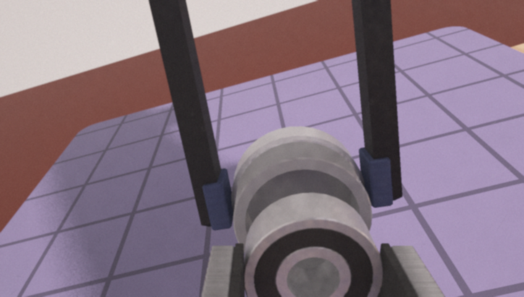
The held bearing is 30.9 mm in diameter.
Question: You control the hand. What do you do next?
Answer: It's lined up and straight, so push it straight in.
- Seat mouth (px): [302, 222]
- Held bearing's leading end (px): [307, 248]
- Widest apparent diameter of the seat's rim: 115 px
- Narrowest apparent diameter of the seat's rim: 100 px
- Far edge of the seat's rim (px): [311, 269]
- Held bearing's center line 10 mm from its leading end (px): [312, 275]
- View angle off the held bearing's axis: 35°
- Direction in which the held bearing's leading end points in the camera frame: [0.00, -0.34, 0.94]
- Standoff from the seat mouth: 11.8 mm
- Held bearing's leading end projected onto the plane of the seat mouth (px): [302, 223]
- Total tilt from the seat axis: 0°
